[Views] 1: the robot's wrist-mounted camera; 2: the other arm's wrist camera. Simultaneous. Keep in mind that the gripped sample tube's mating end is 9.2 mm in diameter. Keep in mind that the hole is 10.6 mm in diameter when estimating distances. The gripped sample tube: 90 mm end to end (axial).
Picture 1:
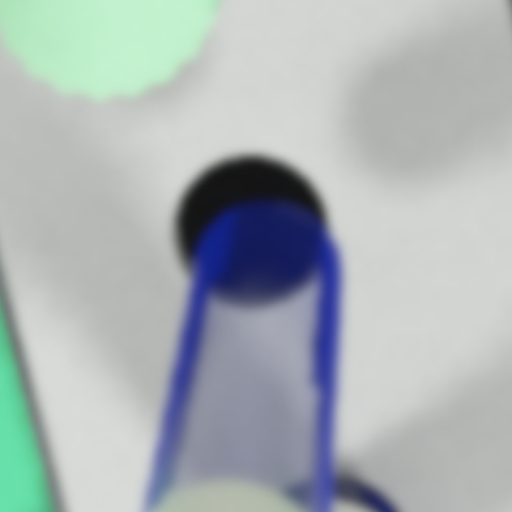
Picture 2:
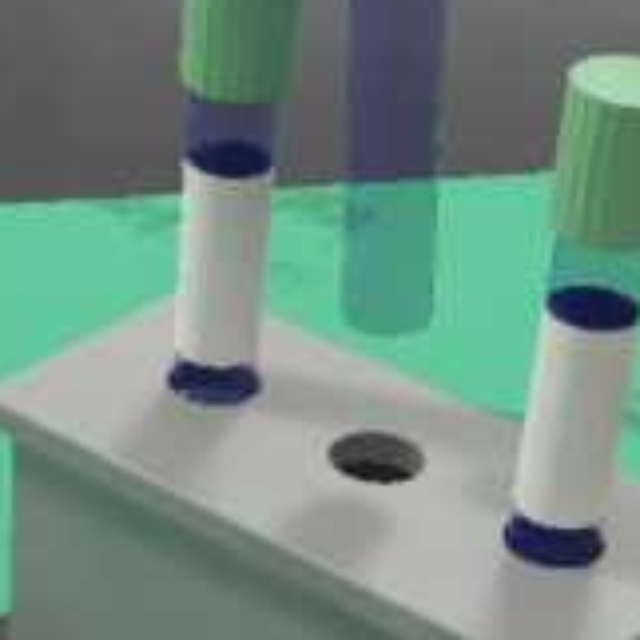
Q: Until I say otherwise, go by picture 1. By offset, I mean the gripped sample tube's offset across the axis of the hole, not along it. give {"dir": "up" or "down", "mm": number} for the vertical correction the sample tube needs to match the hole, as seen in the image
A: {"dir": "down", "mm": 1.0}
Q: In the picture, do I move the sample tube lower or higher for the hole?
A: Move it lower in the picture.
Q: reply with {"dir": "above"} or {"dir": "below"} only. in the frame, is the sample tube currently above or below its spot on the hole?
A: {"dir": "above"}
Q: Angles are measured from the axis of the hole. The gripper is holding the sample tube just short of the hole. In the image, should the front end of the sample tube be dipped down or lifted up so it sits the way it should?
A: down
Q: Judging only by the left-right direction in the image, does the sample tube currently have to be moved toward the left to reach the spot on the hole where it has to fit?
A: Yes
